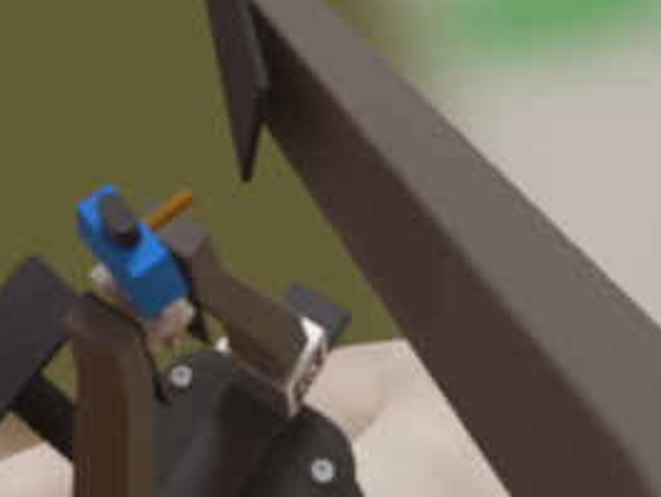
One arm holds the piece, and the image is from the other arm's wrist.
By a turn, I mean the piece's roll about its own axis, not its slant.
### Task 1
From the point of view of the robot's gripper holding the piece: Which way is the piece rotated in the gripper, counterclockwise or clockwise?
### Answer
counterclockwise

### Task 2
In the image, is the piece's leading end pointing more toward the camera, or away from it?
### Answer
toward

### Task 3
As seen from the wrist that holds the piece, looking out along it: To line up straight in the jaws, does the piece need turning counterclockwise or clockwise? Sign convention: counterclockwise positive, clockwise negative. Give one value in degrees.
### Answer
-18

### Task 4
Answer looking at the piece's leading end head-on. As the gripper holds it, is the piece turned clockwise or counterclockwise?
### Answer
clockwise

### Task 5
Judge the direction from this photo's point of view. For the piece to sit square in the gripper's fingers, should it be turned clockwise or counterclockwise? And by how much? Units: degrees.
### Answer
counterclockwise, 18°
